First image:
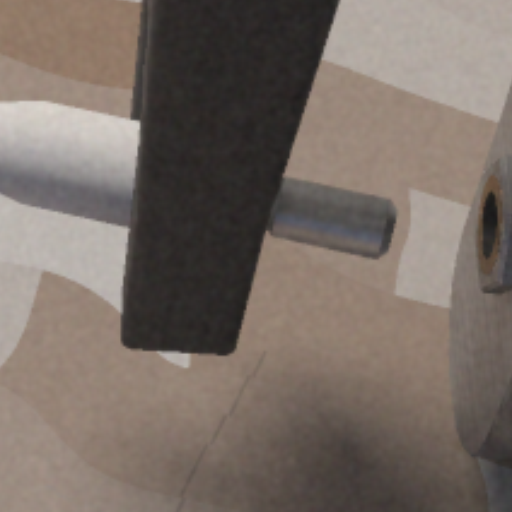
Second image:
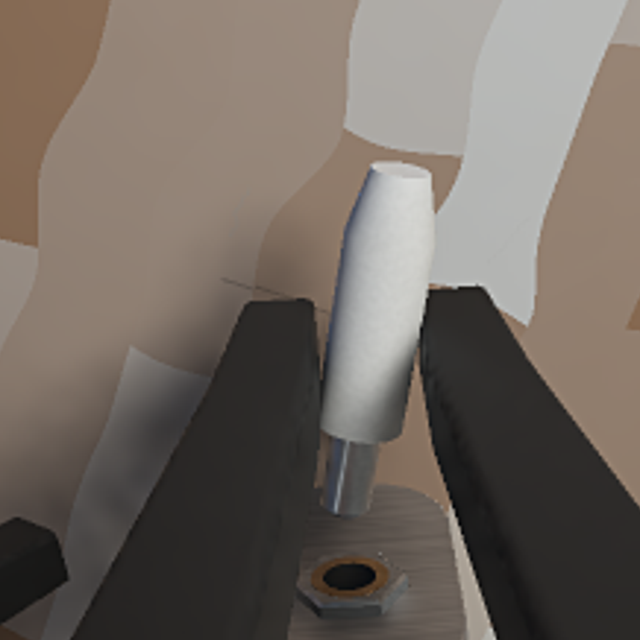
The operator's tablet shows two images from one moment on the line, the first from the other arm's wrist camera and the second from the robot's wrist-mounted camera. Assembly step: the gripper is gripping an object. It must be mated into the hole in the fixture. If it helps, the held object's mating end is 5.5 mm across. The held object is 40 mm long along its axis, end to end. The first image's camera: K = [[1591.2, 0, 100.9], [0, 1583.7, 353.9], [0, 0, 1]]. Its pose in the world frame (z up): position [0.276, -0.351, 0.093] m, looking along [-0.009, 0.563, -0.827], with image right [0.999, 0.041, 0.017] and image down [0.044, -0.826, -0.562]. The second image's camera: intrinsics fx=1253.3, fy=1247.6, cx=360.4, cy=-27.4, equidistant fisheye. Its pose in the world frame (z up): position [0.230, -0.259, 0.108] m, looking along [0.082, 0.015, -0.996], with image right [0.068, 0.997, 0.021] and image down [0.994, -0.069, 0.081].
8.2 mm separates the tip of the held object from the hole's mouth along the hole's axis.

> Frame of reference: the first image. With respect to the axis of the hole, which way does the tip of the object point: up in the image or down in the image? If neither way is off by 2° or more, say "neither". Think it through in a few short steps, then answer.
Tip at [392, 231]
30 mm back along its center line: [61, 159]
If it were straight, that would be at [49, 216]
The difference has a component of 58.7 px up in the image
At about 11.29 px/mm, that's 58.7 / 11.29 = 5.2 mm
Its back end leans asin(5.2 / 30) = 10° that way, so its tip points down in the image
Answer: Down
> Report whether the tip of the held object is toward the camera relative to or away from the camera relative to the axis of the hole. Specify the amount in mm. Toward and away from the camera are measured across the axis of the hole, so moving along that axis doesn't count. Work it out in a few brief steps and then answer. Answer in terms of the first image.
The first image: tip at [392, 231], hole at [489, 225]
The second image: tip at [343, 509], hole at [349, 576]
Let g be the gap along the axis, d the offset away from the first image's camera, and s the offset downward in the first image
s ≈ 0.9 mm
In the first image it looks 8.2 mm out along the axis: 0.97 g + 0.22 d = 8.2
In the second image it looks 0.0 mm across the axis (right is positive): 0.66 d - 0.75 s = 0.0
Solving: g = 8.2 mm, d = 1.0 mm
Answer: Away, 1.0 mm
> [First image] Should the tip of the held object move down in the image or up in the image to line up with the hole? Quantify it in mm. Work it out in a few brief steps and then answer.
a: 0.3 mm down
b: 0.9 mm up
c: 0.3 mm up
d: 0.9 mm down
Tip at [392, 231], hole at [489, 225]
Gap along the axis ≈ 8.2 mm
Pushed straight in, it lands at [486, 235]
Its miss has a component of 10.4 px down in the image
Scale that way ≈ 11.49 px/mm
Offset = 10.4 / 11.49 = 0.9 mm
Answer: b
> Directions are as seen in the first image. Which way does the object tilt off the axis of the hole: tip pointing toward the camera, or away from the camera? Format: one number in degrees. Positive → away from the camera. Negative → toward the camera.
-7
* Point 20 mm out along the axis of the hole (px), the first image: [258, 215]
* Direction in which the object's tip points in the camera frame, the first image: [0.97, 0.23, -0.12]
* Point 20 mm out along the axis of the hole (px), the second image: [336, 420]
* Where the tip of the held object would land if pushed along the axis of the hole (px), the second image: [349, 570]
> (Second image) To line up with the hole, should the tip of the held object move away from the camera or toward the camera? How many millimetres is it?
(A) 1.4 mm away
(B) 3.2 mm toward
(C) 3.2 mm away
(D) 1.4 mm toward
D
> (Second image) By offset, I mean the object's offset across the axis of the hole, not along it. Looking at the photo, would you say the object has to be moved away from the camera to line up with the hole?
No
